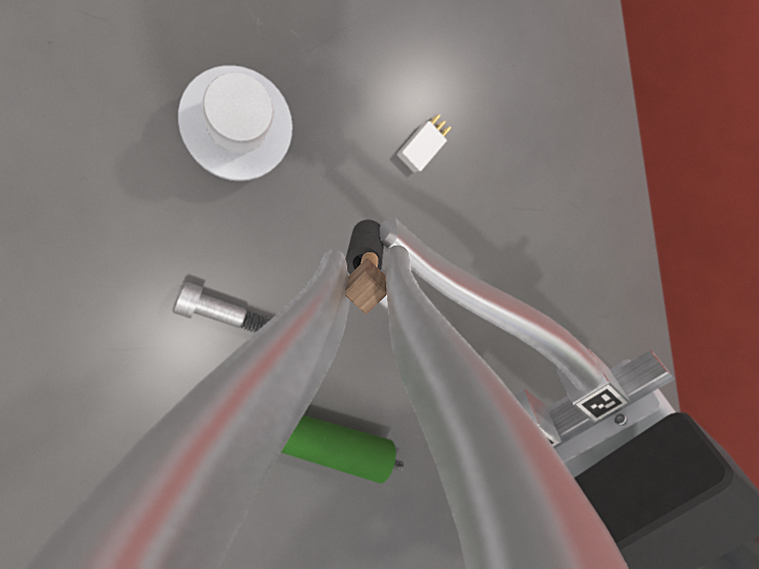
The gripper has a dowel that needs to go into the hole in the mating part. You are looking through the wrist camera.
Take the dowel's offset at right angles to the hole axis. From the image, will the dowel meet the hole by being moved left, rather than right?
Yes

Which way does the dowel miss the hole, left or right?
right

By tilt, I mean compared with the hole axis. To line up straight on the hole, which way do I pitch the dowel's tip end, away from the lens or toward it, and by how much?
Toward the lens, 8°

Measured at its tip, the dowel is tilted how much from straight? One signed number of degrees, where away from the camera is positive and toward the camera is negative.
+8°

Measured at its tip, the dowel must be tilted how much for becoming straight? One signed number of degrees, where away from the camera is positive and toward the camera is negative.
-8°

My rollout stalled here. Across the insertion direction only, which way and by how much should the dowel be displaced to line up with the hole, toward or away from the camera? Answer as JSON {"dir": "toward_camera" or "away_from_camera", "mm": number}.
{"dir": "away_from_camera", "mm": 2}

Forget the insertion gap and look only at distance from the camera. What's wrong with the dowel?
Too close to the camera.
